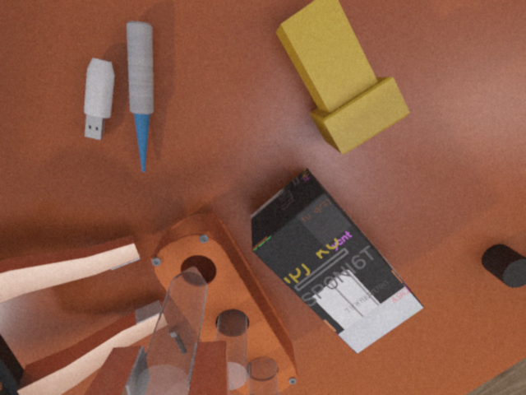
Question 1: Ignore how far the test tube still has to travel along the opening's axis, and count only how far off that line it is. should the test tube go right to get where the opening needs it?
yes
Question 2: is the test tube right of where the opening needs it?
no
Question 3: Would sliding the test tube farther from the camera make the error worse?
No
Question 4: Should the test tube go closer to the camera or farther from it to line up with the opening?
Farther
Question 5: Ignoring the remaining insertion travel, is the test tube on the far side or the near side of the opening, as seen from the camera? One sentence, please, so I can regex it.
It is on the near side.
